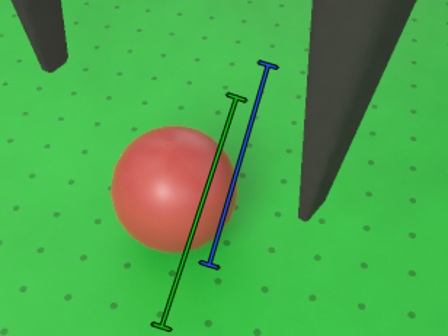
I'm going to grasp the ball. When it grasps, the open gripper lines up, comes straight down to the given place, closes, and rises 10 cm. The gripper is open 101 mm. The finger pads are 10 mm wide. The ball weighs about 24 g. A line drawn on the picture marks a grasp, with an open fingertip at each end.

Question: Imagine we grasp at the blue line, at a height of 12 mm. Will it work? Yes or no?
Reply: No
